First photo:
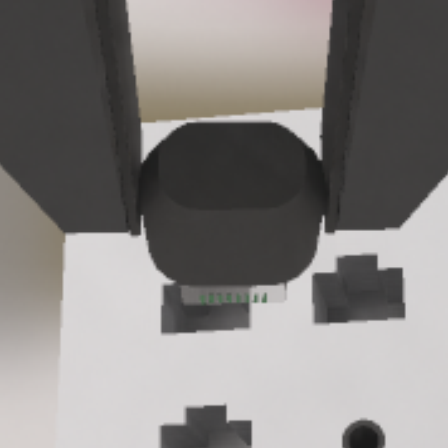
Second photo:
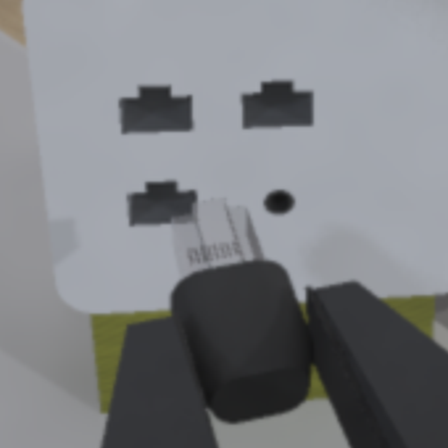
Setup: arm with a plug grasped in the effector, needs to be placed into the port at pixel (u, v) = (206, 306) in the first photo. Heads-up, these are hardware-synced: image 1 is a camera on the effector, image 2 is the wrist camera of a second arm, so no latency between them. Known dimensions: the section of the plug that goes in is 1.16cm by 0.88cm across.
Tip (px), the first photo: [233, 276]
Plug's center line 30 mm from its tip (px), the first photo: [232, 185]
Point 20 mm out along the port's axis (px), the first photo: [170, 255]
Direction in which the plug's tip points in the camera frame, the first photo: [-0.06, 0.32, 0.95]
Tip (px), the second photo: [209, 226]
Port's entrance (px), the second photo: [156, 114]
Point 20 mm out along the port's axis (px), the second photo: [152, 184]
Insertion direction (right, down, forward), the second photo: [-0.11, -0.48, 0.87]
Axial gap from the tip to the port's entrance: 24.9 mm
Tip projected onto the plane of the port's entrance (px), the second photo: [209, 137]
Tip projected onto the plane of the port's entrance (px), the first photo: [270, 337]
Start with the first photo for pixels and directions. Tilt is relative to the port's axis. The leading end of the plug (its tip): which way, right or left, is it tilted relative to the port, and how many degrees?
Left, 11.1°
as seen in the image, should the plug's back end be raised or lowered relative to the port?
it should be raised.
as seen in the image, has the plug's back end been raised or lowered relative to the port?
it's been lowered.
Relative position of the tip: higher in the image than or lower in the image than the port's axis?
Lower
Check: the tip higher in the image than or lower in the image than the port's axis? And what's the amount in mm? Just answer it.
Lower, 4.8 mm
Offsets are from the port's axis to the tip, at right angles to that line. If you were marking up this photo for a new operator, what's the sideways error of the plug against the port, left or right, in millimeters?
Right, 8.8 mm
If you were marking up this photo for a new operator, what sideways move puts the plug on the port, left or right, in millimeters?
Left, 8.8 mm
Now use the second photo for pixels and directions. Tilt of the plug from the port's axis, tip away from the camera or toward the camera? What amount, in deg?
Toward, 2.1°
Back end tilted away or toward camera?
away
